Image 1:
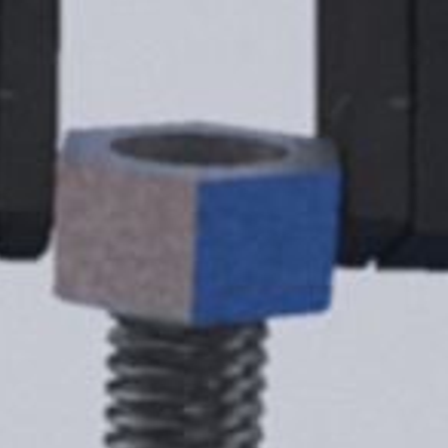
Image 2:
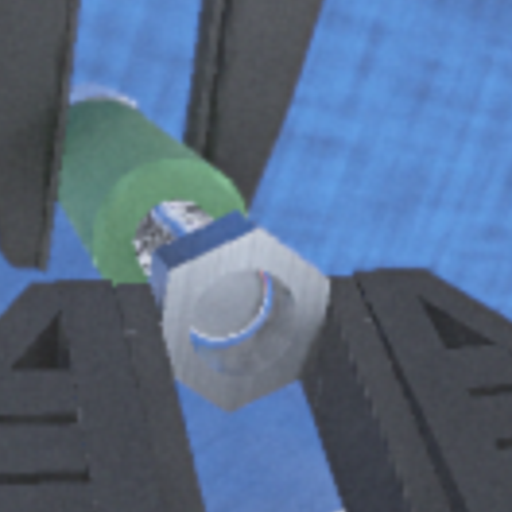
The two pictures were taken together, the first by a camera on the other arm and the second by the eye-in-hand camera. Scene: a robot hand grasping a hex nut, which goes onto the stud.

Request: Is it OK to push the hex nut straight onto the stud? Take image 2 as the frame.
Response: Yes. It's lined up and straight, so slide it straight on.
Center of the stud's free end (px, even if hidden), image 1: (189, 294)
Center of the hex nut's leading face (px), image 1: (191, 289)
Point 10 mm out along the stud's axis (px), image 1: (203, 14)
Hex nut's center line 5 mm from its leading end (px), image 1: (198, 151)
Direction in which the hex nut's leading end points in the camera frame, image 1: [-0.02, 0.96, 0.27]
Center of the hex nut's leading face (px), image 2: (222, 297)
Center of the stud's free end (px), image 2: (222, 295)
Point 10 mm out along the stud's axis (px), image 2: (268, 348)
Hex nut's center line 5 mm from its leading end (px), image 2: (243, 322)
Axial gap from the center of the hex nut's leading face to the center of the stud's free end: 0.2 mm
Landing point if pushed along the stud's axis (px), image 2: (221, 297)
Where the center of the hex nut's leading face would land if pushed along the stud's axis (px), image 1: (191, 293)
